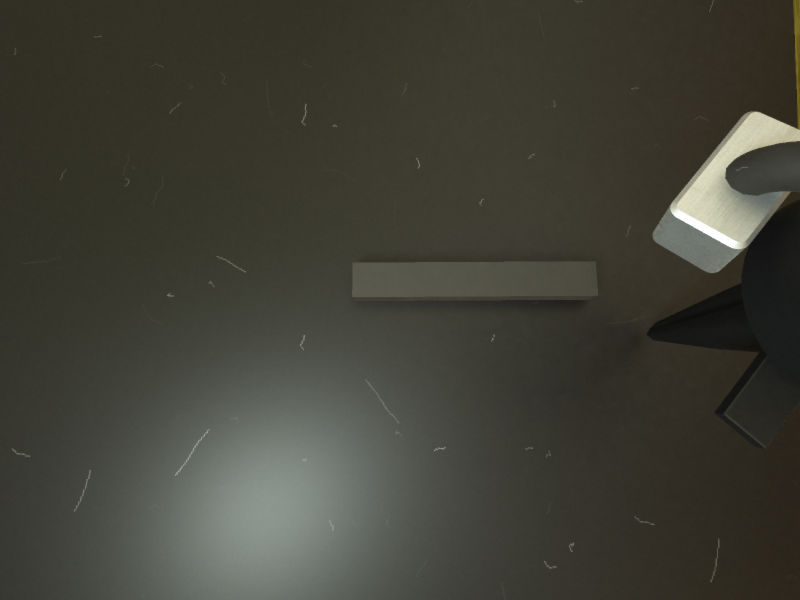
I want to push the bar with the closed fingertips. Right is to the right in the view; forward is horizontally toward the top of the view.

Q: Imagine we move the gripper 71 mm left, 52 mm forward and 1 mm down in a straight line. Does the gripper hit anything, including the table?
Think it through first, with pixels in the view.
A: Path of the gripper's tip: (653, 331) to (536, 253)
Height above the table: 10 mm to 8 mm
After 39 mm, a finger hits the bar at (597, 295).
Answer: Yes
